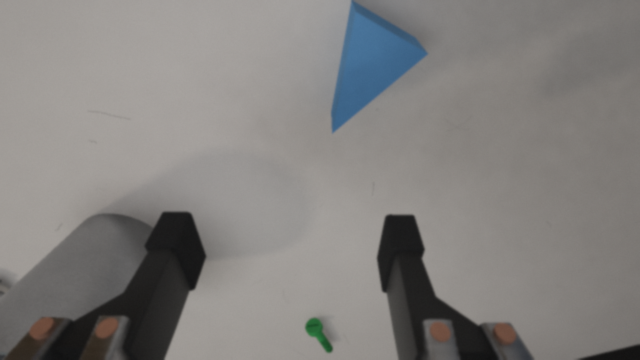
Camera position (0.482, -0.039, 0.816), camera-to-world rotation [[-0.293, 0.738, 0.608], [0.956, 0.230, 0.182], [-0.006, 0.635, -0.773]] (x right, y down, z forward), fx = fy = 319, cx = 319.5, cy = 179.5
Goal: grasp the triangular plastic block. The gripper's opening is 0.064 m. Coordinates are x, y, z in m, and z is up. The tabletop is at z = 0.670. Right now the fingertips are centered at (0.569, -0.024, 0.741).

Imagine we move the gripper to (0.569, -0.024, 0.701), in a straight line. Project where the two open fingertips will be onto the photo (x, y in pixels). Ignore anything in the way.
(226, 166) and (367, 168)

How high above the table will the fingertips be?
0.031 m

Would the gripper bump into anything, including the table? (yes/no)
no

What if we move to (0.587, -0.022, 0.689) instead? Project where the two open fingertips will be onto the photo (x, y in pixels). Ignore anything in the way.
(230, 179) and (354, 181)

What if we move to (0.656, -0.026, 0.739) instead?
(186, 335) and (308, 336)

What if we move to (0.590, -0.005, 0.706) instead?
(257, 215) and (387, 217)

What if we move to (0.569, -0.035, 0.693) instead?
(204, 151) and (342, 153)
